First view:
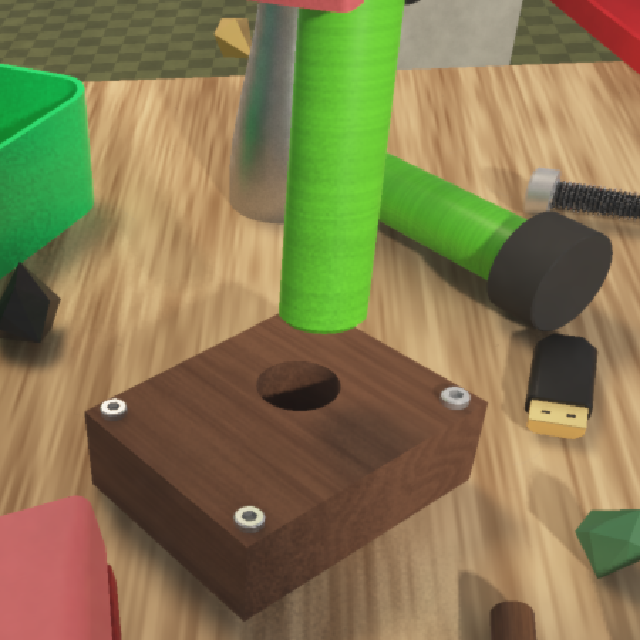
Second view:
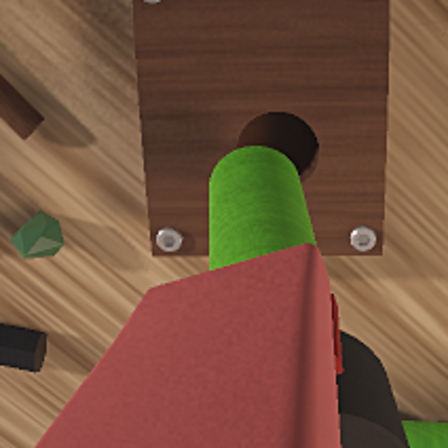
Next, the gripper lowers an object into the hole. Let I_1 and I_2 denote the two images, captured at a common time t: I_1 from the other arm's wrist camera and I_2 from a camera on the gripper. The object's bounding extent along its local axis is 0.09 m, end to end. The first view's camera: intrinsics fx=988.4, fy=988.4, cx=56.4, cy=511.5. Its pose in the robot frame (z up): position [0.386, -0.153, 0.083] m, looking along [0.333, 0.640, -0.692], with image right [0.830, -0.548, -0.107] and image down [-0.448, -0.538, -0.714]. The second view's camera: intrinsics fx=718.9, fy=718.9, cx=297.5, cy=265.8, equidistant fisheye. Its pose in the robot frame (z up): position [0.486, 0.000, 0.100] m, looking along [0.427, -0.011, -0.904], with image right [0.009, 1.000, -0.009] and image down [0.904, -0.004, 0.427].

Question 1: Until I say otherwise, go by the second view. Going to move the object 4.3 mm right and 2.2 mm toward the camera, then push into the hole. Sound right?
Not yet. Tilt the object's back end 8 degrees left and 6 degrees toward the camera, pivoting on its tip. Then make that move, and slide it straight in.
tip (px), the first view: (321, 318)
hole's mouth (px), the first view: (298, 385)
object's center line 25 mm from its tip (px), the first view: (331, 215)
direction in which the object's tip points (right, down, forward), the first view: [0.07, 0.82, 0.57]
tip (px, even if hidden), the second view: (254, 184)
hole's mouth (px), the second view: (277, 151)
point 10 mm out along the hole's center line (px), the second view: (276, 163)
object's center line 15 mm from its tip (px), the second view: (258, 216)
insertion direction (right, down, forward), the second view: [0.01, -0.43, 0.90]
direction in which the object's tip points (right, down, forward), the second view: [-0.11, -0.53, 0.84]
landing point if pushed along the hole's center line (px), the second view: (259, 157)
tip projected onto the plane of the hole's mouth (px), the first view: (315, 391)

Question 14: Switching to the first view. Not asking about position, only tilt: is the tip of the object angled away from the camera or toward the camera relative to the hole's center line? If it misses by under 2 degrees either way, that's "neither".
toward

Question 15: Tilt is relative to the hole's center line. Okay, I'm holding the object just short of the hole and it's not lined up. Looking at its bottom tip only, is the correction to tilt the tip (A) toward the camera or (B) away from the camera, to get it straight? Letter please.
B
